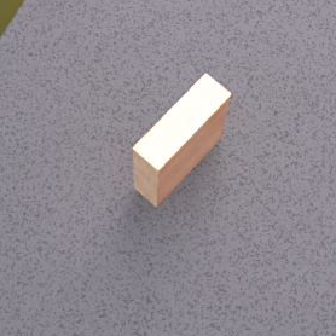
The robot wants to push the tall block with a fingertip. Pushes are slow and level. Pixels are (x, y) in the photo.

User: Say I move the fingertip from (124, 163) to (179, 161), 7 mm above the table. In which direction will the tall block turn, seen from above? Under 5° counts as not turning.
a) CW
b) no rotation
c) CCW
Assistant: c
